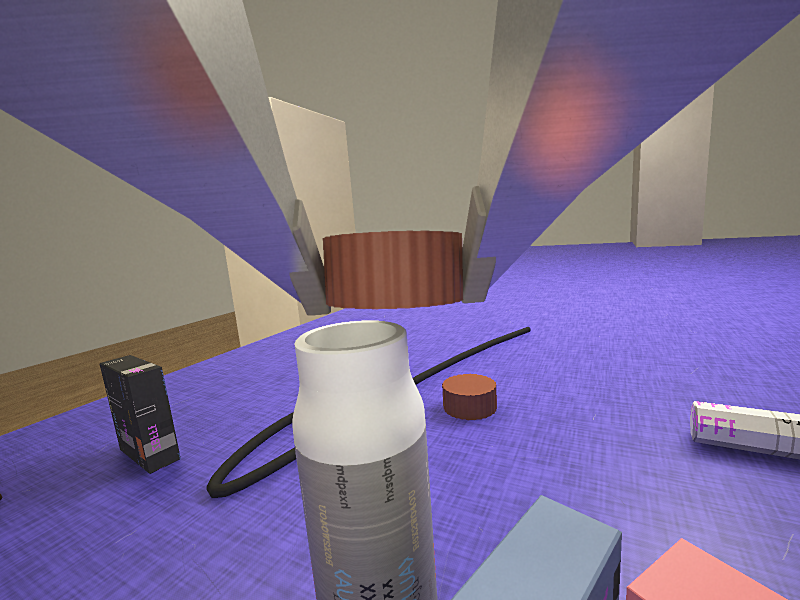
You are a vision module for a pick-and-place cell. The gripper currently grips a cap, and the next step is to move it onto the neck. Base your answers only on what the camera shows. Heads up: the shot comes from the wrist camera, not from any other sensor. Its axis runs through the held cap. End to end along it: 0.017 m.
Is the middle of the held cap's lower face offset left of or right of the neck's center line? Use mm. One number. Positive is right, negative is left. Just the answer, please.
12.8

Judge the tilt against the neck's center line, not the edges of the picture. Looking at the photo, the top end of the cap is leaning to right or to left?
right

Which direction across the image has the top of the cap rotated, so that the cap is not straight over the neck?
Right

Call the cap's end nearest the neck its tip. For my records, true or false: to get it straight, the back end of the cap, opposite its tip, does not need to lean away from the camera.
True

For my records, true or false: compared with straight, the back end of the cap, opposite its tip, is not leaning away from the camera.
False

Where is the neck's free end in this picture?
x=351, y=333

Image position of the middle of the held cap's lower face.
x=394, y=300

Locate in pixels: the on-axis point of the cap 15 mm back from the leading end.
x=392, y=245

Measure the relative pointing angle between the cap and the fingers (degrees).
52.0 deg

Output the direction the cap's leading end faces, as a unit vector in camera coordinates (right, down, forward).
[0.03, 0.99, 0.11]

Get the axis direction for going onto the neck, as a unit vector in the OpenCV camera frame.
[0.07, 0.98, 0.20]

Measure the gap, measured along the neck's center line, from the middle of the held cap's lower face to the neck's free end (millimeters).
8.4 mm

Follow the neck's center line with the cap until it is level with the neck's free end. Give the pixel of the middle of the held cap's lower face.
x=397, y=330

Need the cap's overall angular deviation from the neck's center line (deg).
5.8 deg

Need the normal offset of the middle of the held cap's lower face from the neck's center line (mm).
12.9 mm
